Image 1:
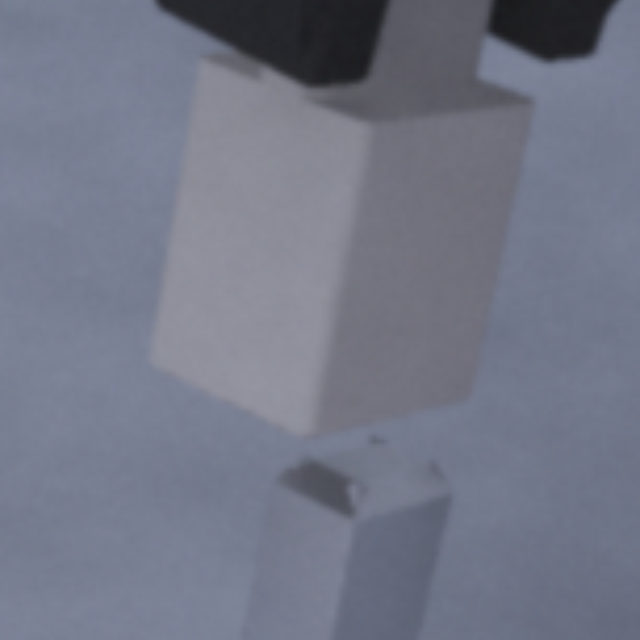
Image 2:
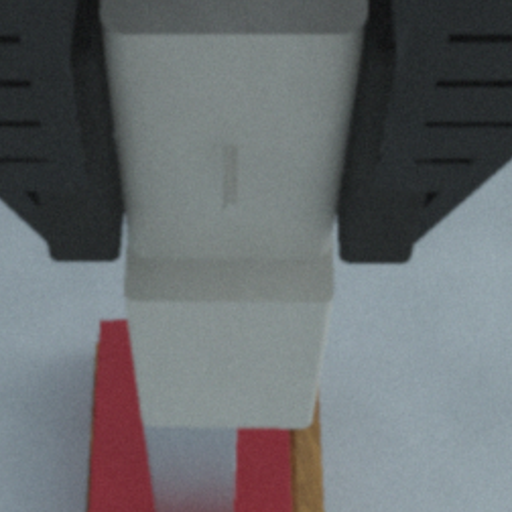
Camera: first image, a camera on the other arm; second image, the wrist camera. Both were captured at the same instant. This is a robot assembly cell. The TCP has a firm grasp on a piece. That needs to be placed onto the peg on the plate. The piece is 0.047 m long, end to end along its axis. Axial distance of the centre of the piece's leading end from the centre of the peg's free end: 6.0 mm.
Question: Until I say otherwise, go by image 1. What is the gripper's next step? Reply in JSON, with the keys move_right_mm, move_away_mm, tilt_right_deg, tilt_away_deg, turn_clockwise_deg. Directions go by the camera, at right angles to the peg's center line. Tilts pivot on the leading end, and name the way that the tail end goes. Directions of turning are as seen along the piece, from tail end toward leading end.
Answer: {"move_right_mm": 5.5, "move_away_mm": 2.0, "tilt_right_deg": 1, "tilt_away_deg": 0, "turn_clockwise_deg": -1}
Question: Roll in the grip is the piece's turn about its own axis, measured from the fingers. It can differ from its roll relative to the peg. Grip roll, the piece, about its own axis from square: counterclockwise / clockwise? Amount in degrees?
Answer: 0 degrees
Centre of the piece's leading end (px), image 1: [310, 382]
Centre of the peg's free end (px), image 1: [369, 461]
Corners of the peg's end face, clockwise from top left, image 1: [289, 456], [377, 433], [447, 466], [360, 491]
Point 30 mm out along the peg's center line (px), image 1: [452, 74]
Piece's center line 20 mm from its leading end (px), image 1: [361, 120]
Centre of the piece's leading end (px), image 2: [227, 370]
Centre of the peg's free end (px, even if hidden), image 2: [189, 375]
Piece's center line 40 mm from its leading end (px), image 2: [232, 82]
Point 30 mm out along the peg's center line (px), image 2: [180, 197]
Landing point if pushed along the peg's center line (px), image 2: [226, 398]
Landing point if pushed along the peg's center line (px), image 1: [295, 455]
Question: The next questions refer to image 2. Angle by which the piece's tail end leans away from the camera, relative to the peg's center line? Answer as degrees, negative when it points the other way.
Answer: -1
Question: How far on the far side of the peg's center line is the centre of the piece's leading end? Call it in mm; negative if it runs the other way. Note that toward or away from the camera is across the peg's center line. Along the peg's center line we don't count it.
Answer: -3
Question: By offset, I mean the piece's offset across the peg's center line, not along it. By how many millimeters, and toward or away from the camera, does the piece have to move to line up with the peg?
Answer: 3 mm away from the camera.
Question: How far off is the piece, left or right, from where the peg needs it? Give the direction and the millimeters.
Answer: 5 mm right
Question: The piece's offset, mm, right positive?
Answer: 5 mm
